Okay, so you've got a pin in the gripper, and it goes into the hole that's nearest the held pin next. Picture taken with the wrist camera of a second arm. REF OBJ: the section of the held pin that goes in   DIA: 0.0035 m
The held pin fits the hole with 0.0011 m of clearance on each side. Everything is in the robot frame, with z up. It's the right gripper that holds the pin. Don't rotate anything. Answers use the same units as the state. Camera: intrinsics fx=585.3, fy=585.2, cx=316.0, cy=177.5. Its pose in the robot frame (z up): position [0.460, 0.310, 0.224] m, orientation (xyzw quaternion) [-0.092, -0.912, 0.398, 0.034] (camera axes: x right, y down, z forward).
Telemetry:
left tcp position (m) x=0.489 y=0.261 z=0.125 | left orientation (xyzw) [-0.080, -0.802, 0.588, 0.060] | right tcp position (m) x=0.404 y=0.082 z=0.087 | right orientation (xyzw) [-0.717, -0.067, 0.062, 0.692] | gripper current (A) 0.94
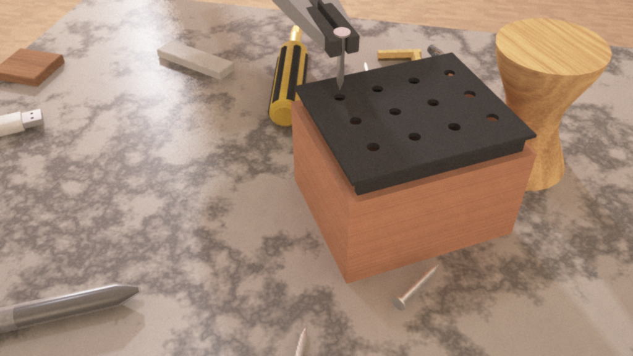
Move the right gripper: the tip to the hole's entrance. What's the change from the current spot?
x=0.000 y=0.001 z=-0.004
